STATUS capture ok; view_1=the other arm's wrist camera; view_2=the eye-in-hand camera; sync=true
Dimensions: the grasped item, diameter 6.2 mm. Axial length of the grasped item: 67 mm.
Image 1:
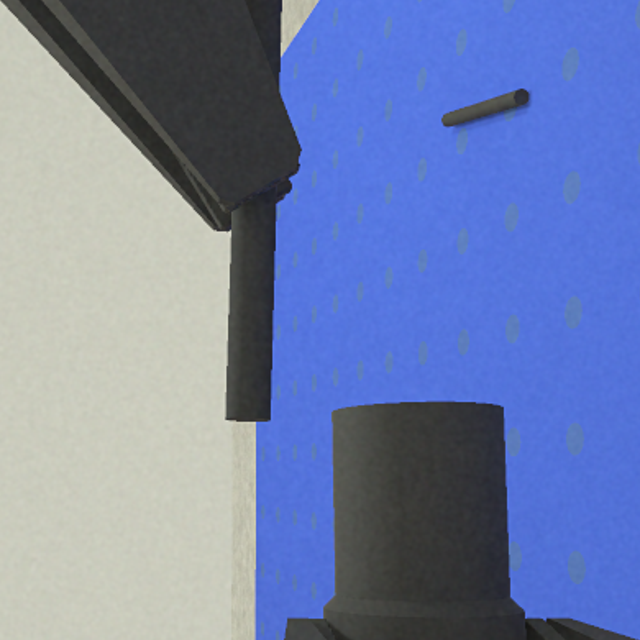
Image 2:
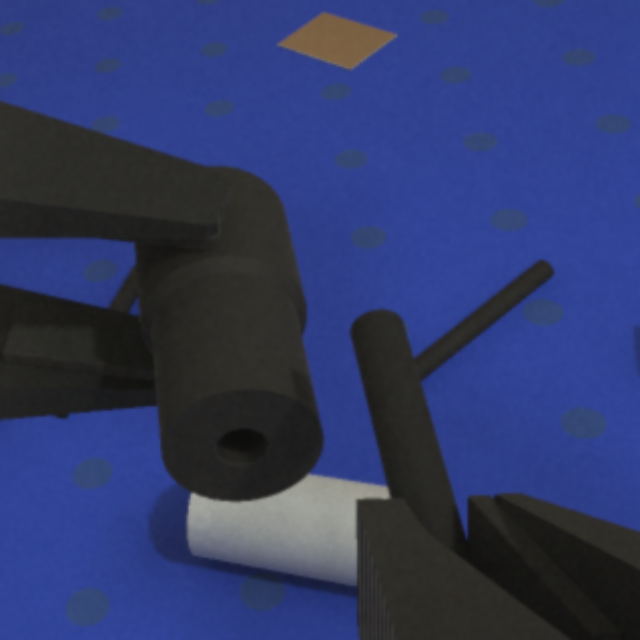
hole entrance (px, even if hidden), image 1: (416, 410)
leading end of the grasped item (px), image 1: (247, 419)
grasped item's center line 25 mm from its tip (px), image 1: (253, 240)
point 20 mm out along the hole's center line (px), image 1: (411, 249)
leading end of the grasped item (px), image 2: (376, 328)
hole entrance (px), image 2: (242, 447)
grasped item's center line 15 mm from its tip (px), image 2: (403, 427)
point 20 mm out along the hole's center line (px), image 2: (261, 579)
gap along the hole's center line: 0.3 mm
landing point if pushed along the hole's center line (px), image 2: (376, 327)
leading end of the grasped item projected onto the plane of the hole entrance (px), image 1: (247, 421)

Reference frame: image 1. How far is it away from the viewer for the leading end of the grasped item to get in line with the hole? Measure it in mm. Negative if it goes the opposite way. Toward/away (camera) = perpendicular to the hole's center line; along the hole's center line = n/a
-11.5

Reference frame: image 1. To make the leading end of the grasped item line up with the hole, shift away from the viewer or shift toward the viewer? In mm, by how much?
11.5 mm toward

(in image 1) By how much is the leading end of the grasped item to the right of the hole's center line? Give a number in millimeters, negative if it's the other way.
-21.4

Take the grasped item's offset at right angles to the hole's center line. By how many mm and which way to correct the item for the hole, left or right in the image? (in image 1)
21.4 mm right

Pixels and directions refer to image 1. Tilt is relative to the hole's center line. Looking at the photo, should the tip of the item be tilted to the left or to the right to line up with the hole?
To the right.

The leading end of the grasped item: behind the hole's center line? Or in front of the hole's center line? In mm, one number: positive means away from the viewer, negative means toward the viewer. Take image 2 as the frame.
-15.7

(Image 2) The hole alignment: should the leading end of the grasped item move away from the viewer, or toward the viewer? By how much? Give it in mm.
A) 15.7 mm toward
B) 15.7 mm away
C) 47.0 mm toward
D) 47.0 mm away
B
